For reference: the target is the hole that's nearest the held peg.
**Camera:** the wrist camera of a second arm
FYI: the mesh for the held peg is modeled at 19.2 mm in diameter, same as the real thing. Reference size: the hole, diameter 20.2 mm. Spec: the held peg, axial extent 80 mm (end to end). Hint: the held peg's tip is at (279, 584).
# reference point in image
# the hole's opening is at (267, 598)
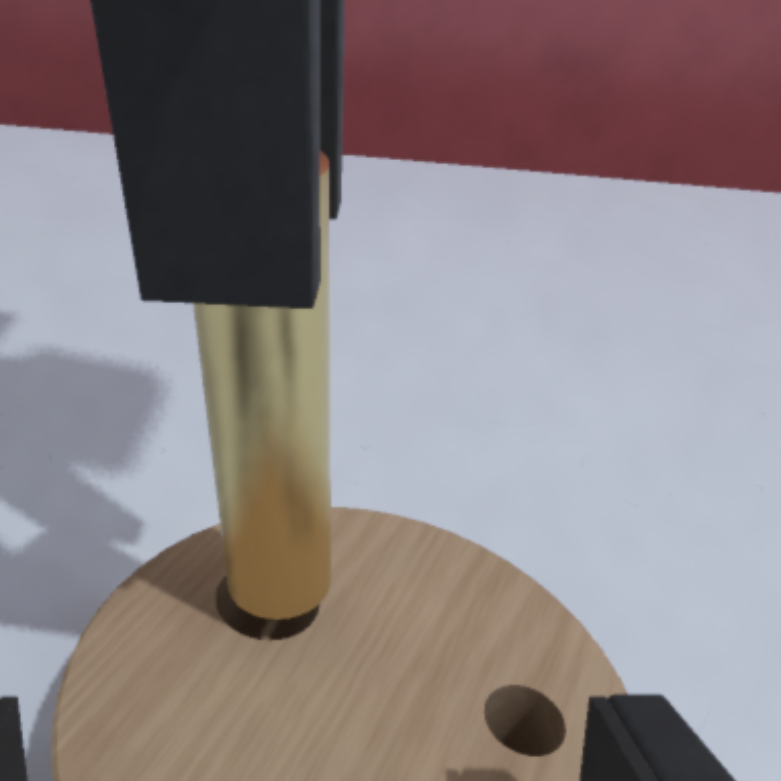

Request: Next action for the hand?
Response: Swing the held peg's back end 7° right, pivoting on its tip. Move the held peg 0.0019 m left and 0.0019 m away from the camera. Then slide it straight in.

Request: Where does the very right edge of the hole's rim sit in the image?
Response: (319, 603)

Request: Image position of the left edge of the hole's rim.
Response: (215, 593)

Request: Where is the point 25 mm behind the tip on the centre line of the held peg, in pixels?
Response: (273, 483)

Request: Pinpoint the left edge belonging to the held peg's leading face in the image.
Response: (237, 583)

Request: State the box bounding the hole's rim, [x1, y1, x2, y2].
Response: [215, 560, 319, 640]

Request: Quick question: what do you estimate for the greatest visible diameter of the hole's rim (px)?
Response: 105

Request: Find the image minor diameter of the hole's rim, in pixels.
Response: 79

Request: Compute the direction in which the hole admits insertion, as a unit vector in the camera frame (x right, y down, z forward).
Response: [-0.09, 0.78, 0.62]

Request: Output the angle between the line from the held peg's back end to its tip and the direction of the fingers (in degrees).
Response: 2

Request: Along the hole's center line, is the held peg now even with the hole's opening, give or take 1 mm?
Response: no

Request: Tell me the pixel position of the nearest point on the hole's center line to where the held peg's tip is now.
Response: (270, 576)

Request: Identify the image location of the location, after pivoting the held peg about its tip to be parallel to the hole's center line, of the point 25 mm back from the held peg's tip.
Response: (290, 482)

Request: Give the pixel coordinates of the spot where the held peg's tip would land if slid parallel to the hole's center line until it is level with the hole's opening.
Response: (277, 606)
